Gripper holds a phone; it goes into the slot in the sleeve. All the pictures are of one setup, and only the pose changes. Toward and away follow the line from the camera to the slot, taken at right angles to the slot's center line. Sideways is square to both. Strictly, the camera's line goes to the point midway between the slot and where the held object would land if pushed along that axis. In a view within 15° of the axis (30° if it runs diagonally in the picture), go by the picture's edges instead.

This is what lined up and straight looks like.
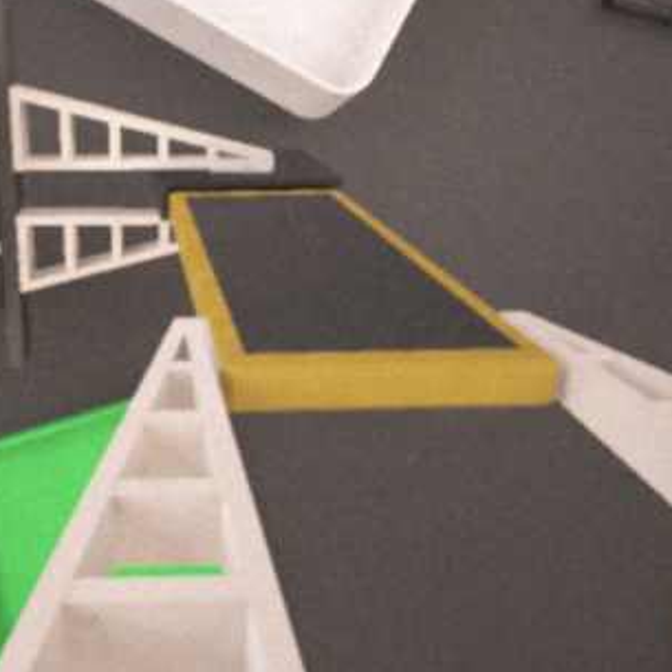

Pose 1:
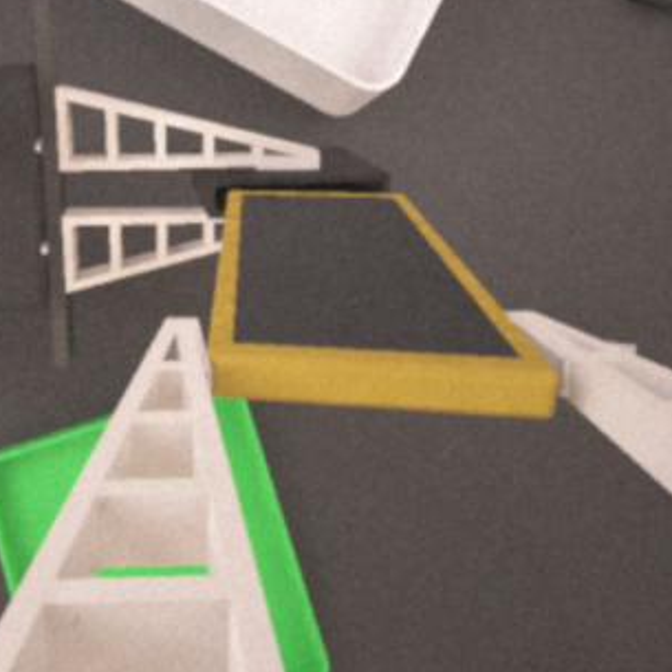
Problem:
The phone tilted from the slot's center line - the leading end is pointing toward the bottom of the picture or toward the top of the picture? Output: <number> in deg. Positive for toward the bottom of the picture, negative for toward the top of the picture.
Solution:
0

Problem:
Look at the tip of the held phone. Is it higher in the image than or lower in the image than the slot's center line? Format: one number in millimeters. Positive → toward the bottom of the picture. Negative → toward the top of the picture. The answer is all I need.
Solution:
0.8

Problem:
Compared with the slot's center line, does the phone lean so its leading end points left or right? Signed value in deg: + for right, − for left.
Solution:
10

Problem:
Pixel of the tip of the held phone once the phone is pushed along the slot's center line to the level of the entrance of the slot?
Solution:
(309, 199)

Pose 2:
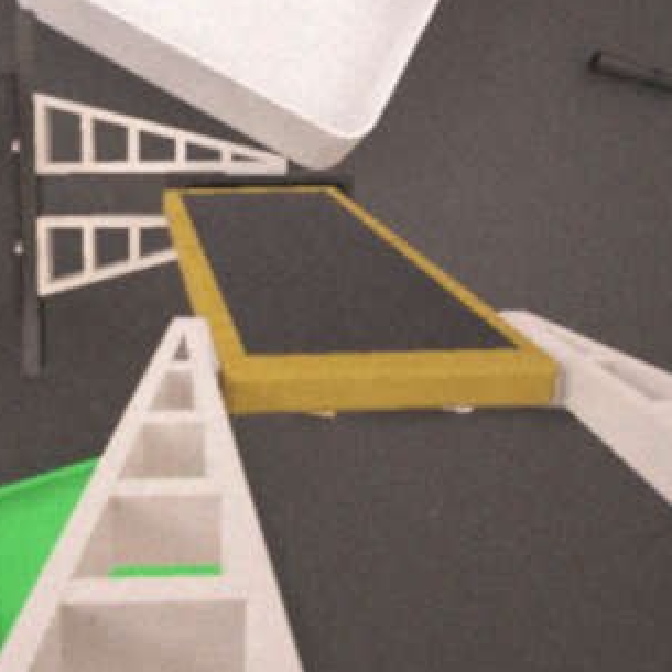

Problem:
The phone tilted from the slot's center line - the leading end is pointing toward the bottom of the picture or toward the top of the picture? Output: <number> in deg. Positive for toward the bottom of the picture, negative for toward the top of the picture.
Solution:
-10

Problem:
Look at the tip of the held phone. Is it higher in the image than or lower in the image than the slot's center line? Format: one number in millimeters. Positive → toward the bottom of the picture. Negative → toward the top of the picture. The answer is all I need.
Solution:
0.4

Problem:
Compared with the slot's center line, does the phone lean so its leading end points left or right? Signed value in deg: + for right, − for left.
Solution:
-1

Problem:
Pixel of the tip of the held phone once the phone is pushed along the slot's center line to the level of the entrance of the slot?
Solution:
(241, 197)

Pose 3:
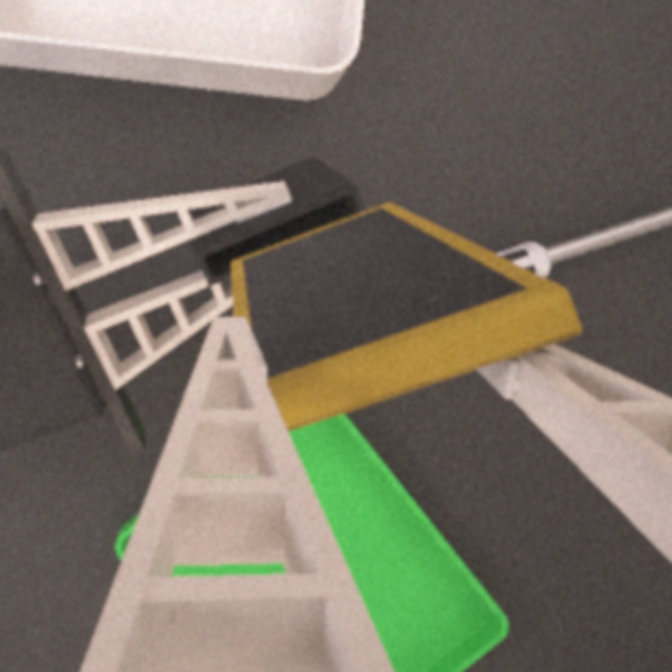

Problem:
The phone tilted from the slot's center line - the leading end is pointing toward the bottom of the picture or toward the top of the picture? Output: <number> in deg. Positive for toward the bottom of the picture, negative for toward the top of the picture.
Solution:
8

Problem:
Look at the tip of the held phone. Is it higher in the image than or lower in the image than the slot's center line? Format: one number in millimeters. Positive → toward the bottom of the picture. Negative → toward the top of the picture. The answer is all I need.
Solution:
-2.1

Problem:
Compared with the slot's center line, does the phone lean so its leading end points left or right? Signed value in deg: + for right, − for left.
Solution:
8

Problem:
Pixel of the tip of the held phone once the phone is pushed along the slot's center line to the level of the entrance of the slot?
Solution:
(302, 230)

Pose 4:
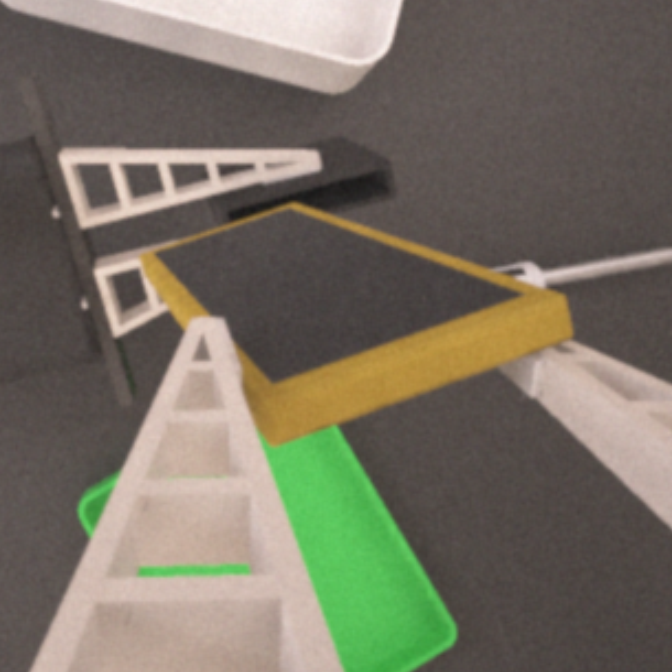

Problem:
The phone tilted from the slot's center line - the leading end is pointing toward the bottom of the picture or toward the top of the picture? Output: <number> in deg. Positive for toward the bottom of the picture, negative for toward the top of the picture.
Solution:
7

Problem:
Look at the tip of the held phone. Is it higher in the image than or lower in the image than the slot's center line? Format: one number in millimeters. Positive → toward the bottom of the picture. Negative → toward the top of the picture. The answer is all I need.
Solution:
8.0

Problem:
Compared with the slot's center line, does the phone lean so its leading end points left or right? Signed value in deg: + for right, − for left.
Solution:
-7

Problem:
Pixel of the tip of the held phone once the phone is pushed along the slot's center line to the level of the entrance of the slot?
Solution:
(214, 226)

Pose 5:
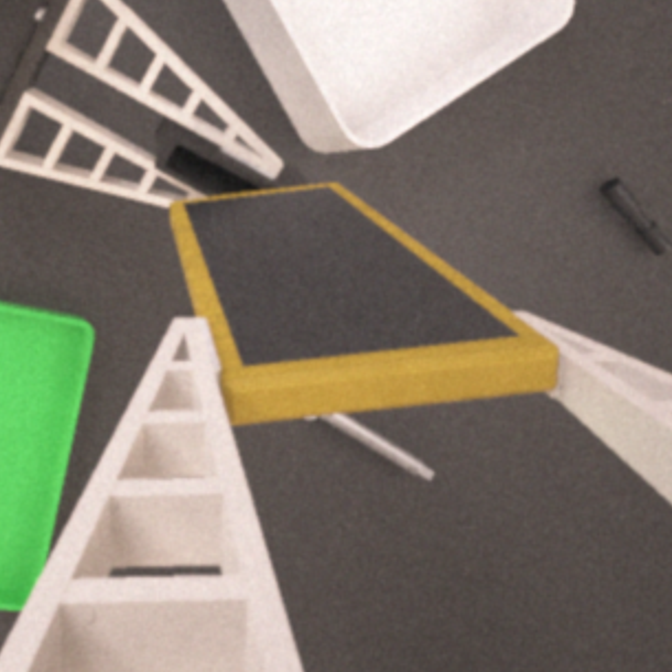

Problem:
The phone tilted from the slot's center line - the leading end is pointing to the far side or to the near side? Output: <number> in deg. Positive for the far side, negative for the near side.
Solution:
3

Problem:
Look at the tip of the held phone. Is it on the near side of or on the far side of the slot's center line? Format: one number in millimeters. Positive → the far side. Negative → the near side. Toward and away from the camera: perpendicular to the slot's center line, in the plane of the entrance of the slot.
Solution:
2.1

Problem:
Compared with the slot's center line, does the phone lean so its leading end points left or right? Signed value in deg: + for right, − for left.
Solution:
-5

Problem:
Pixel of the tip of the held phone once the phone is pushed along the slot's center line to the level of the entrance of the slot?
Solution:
(251, 197)

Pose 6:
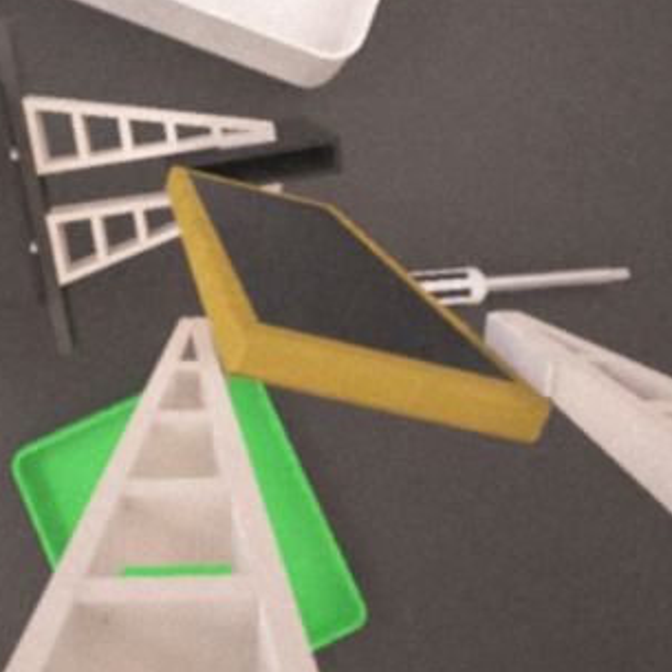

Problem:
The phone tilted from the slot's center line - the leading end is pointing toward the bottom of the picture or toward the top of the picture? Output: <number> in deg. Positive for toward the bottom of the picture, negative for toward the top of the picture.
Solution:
-1

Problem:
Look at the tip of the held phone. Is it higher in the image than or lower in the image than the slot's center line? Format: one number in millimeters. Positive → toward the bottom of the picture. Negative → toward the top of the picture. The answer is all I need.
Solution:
4.0

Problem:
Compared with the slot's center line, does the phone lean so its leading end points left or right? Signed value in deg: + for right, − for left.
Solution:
-1

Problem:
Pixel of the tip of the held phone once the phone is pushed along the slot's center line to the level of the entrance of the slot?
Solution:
(236, 180)

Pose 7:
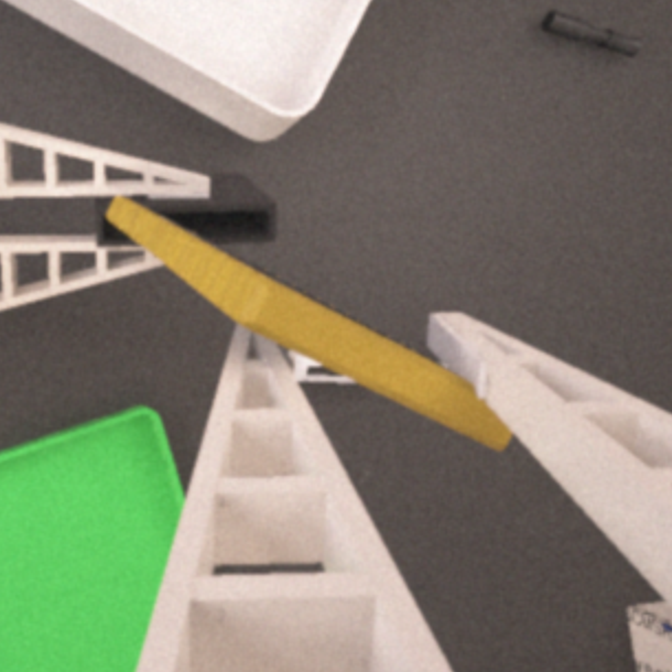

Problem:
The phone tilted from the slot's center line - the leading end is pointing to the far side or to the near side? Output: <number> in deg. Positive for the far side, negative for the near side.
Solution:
1

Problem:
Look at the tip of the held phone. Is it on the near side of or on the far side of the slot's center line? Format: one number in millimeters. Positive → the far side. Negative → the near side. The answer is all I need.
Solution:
3.0

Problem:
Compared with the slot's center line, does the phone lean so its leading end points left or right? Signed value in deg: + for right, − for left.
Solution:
-10

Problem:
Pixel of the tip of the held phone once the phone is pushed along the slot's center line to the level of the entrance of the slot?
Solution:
(181, 238)
